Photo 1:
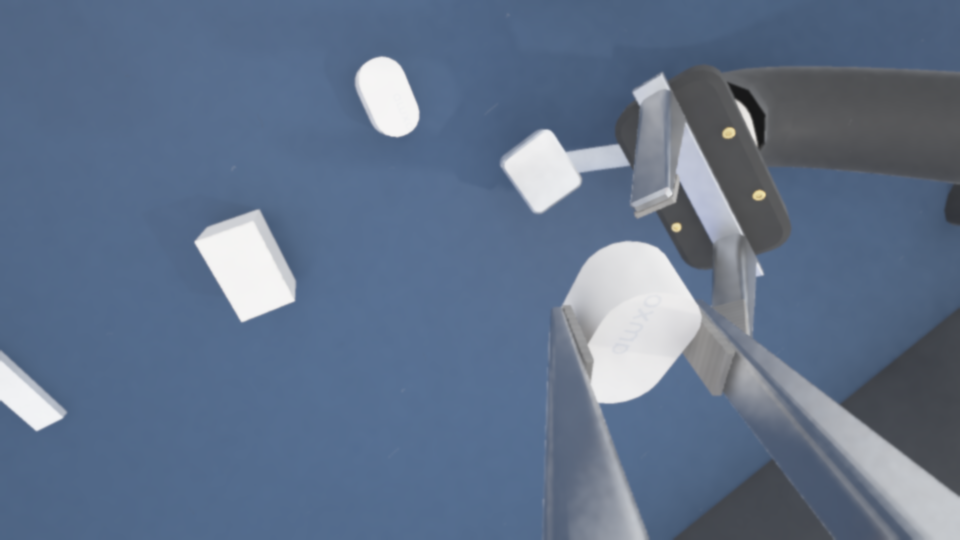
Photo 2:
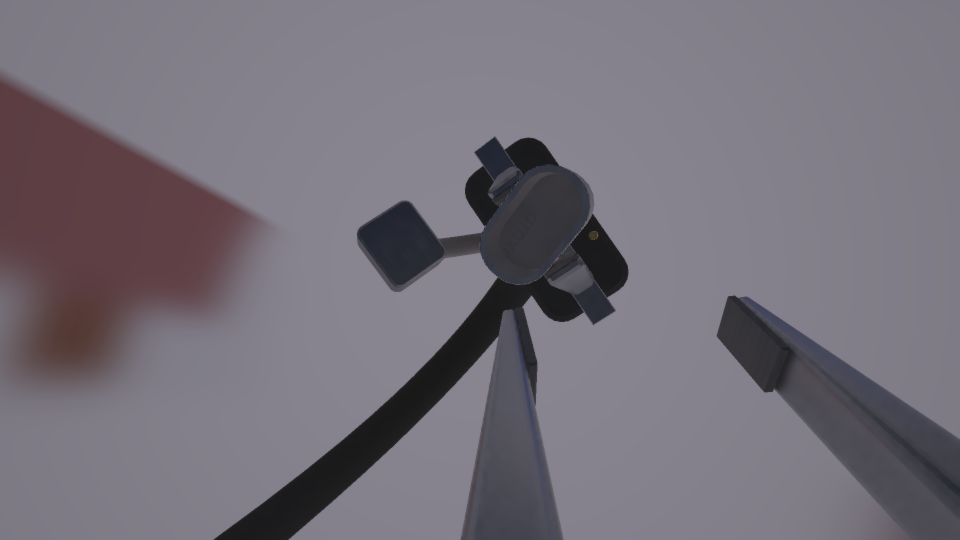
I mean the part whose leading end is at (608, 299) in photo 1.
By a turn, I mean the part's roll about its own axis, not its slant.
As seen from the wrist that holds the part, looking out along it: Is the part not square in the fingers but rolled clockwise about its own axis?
Yes
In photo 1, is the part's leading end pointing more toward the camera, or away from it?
Away
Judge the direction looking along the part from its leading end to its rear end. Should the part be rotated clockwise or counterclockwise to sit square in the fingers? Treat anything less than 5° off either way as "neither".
Clockwise
